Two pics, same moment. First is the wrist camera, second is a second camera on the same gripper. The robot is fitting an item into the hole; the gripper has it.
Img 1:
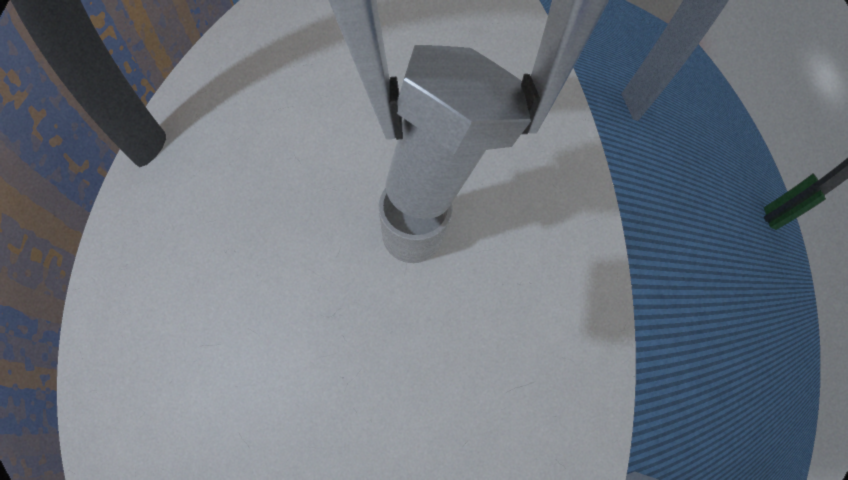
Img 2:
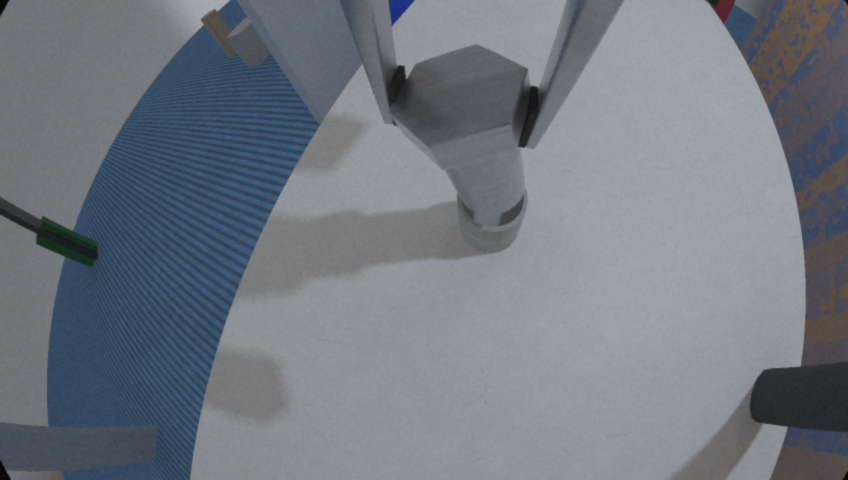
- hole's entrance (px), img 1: x=415, y=205
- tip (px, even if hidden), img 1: x=418, y=190
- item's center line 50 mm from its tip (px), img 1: x=455, y=110
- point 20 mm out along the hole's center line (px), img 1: x=418, y=183
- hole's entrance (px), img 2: x=492, y=197
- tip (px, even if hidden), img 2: x=491, y=185
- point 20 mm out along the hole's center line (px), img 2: x=494, y=177
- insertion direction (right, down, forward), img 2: [0.15, 0.33, 0.93]
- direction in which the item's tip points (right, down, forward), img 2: [0.34, 0.31, 0.89]
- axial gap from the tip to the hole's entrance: 13 mm
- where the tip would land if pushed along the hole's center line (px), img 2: x=490, y=198
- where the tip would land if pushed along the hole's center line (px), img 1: x=417, y=203
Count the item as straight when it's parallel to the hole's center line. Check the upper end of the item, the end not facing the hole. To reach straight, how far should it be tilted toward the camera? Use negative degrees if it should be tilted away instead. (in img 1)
4°
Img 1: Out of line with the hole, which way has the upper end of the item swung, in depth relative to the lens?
Away from the lens
